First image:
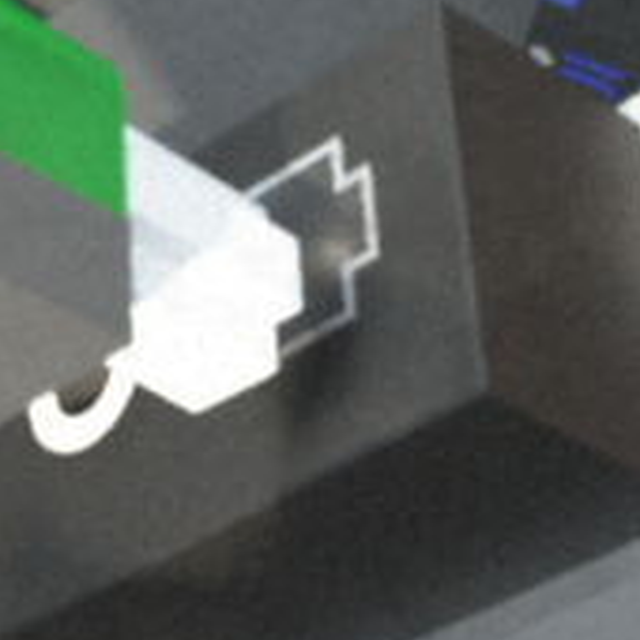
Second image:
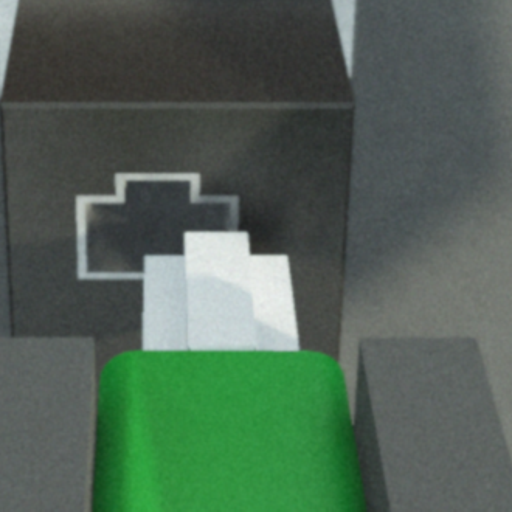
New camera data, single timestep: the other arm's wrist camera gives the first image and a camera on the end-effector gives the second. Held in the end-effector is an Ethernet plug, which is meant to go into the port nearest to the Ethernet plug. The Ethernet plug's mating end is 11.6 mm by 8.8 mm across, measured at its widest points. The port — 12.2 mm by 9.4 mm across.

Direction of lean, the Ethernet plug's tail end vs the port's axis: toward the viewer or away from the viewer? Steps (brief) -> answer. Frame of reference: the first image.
If it were straight, the Ethernet plug would be seen about 52° from end-on
It's seen about 50° from end-on
Its tail end leans 52 - 50 = 2° toward the viewer, so its tip points away from the viewer
=> toward
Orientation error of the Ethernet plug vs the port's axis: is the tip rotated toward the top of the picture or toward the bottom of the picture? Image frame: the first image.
down
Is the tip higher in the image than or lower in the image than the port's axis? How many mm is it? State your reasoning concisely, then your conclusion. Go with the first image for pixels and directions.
Tip at (233, 311), port at (297, 253)
Gap along the axis ≈ 3.7 mm
Pushed straight in, it lands at (275, 332)
Its miss has a component of 80.8 px toward the bottom of the picture
Scale that way ≈ 15.99 px/mm
Offset = 80.8 / 15.99 = 5.1 mm
=> lower, 5.1 mm
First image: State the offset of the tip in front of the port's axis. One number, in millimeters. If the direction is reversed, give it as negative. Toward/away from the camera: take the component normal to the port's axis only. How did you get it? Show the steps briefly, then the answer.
The first image: tip at (233, 311), port at (297, 253)
The second image: tip at (215, 287), port at (157, 237)
Let g be the gap along the axis, d the offset away from the first image's camera, and s the offset downward in the first image
s ≈ 5.0 mm
In the first image it looks 1.8 mm out along the axis: 0.78 g + 0.62 d - 0.01 s = 1.8
In the second image it looks 4.8 mm across the axis (right is positive): -0.7 d + 0.71 s = 4.8
Solving: g = 3.8 mm, d = -1.8 mm
=> 1.8
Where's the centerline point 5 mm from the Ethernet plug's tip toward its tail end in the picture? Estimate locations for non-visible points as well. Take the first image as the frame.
(178, 279)
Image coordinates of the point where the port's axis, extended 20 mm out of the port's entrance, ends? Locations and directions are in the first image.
(62, 127)
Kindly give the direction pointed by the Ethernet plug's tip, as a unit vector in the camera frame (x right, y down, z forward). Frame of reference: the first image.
[0.73, 0.43, 0.54]
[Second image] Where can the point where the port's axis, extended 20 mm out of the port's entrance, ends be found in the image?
(157, 404)
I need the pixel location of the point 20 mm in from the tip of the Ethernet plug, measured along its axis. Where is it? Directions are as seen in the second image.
(223, 456)
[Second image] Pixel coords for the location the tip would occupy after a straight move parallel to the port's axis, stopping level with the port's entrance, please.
(213, 260)
